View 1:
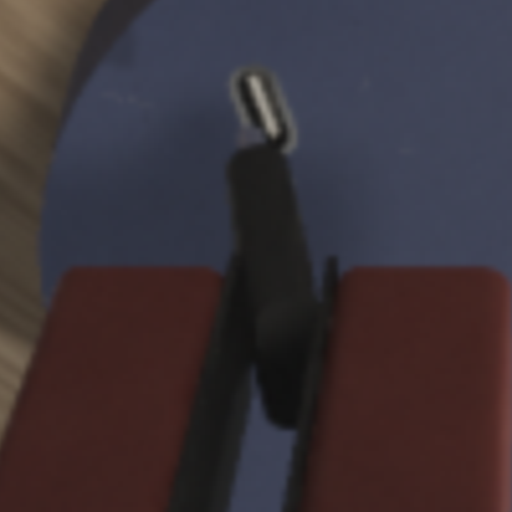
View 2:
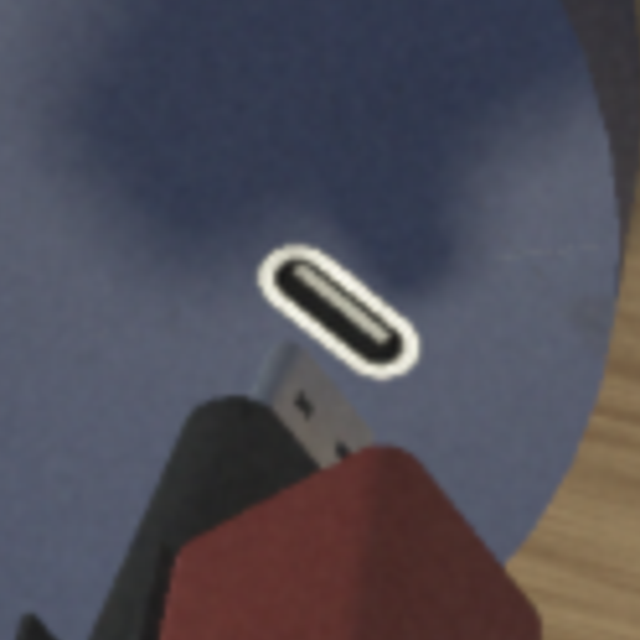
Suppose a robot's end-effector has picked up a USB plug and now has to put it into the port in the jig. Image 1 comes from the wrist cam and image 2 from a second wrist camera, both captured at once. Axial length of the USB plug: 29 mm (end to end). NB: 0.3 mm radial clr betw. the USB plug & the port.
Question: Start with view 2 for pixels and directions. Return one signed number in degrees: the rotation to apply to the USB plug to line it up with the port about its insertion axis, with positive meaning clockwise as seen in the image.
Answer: -14
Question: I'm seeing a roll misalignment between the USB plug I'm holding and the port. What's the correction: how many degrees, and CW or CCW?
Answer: 14° CCW
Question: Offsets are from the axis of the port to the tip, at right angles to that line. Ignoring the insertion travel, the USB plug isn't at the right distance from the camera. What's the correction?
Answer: Move it farther from the camera.
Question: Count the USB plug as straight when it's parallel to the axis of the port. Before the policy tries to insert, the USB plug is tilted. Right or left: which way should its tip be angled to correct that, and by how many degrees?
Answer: Left, 5 degrees
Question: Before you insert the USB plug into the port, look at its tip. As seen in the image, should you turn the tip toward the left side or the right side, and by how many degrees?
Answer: The left side, 5 degrees
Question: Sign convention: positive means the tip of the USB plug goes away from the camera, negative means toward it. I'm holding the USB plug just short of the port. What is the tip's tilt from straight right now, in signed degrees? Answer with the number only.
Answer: -6
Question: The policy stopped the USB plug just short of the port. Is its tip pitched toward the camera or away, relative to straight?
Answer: Its tip is pitched toward the camera.
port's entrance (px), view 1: (263, 111)
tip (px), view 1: (252, 164)
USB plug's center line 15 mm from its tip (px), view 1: (271, 260)
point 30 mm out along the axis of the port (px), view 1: (254, 311)
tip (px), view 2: (322, 394)
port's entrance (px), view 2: (339, 311)
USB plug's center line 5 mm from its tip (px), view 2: (297, 458)
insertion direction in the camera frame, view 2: [0.16, -0.47, 0.87]
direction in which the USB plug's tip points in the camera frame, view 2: [0.26, -0.53, 0.81]
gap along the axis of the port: 8.3 mm
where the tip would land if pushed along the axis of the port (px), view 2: (348, 302)
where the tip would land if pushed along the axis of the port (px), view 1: (255, 114)
